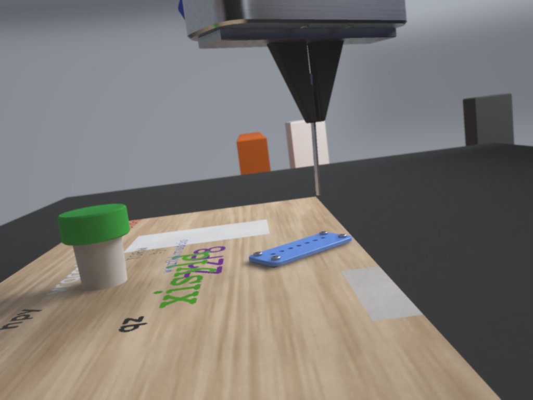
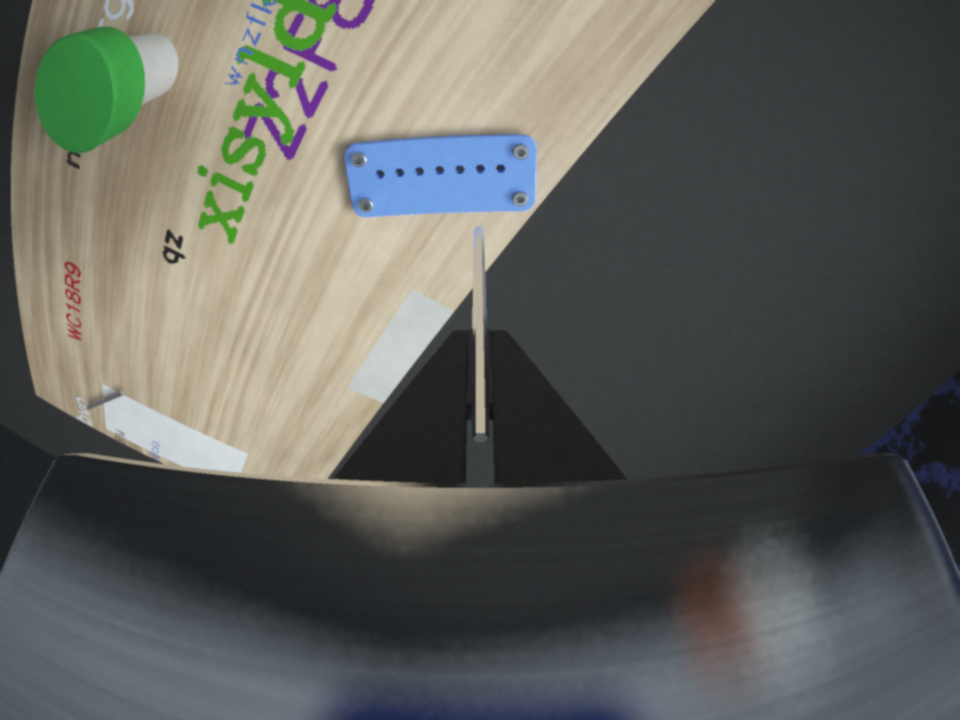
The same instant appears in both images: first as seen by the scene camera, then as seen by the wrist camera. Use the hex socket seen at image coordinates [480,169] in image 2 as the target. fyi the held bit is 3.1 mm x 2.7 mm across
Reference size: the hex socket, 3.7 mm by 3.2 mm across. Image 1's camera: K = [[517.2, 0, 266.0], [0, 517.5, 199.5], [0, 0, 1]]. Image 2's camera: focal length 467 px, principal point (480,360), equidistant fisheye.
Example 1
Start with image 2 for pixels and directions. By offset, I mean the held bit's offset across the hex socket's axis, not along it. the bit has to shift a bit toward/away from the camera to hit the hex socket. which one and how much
toward, 8.8 mm

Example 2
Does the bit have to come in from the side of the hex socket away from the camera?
Yes

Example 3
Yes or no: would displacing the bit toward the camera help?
Yes

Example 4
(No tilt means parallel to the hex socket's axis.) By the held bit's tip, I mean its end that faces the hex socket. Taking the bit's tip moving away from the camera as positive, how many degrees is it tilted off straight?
-3°
